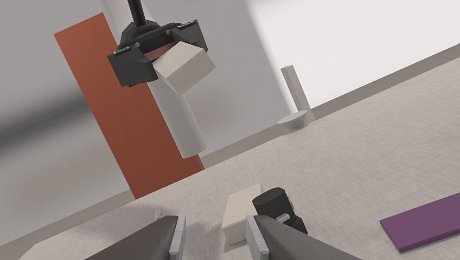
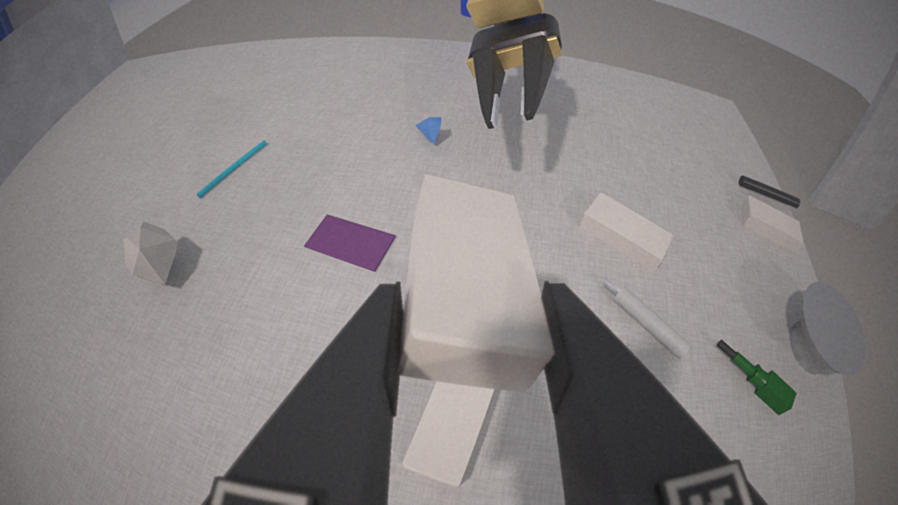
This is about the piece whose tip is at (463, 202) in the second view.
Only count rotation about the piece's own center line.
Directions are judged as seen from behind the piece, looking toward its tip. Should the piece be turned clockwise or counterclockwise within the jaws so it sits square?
counterclockwise

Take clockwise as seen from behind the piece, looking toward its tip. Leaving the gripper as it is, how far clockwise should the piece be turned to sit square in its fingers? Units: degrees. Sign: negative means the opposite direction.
-15

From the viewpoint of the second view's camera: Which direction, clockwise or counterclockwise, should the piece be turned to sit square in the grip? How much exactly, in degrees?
counterclockwise, 15°

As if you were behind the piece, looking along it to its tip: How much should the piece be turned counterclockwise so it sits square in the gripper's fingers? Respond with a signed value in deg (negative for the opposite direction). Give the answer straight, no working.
15
